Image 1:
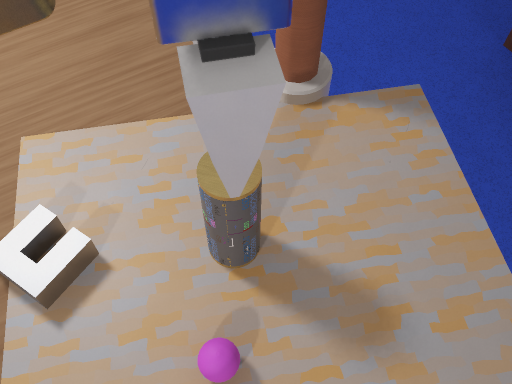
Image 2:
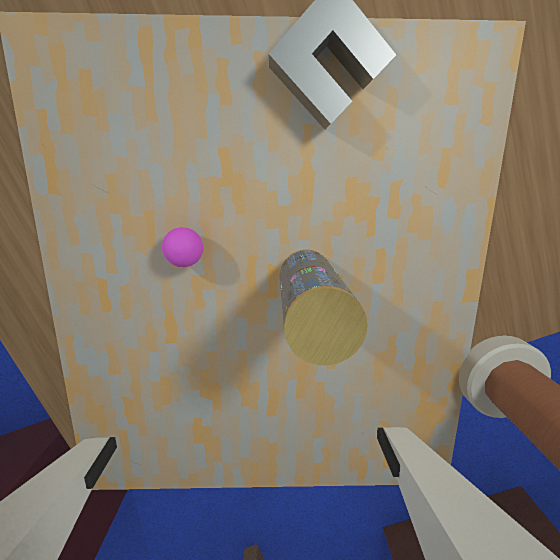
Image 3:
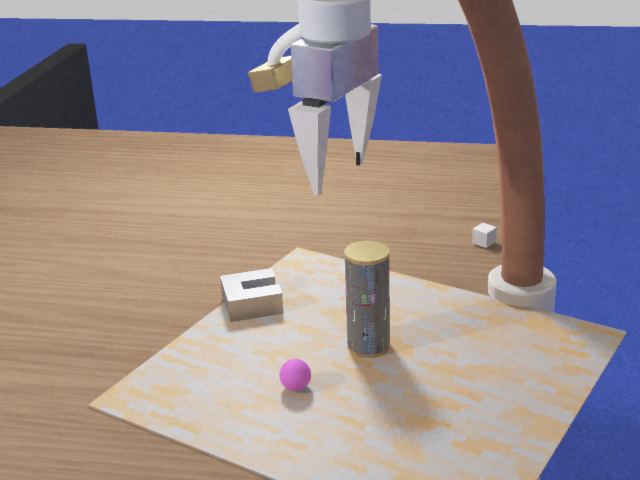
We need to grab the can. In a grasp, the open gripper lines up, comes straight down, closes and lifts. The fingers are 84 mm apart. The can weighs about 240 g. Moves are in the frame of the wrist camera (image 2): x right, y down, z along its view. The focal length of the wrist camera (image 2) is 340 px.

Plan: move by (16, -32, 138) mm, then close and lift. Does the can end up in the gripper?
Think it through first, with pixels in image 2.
Open fingertips: (229, 307) and (345, 303)
Their height above the table: 100 mm
Way in: a finger hits the can at (357, 318).
Answer: No.
